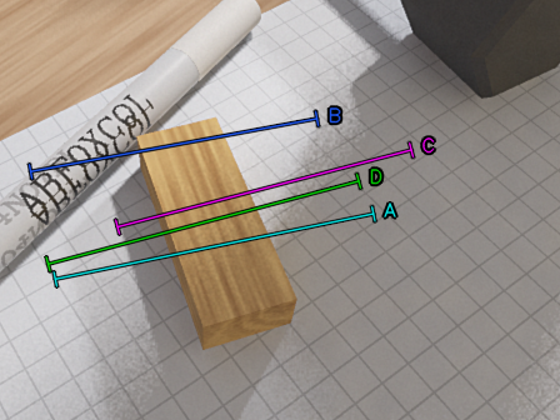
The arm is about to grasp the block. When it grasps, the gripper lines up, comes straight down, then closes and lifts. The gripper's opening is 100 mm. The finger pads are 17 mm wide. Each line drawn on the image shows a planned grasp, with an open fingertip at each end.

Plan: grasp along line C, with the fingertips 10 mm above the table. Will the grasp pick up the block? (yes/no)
yes
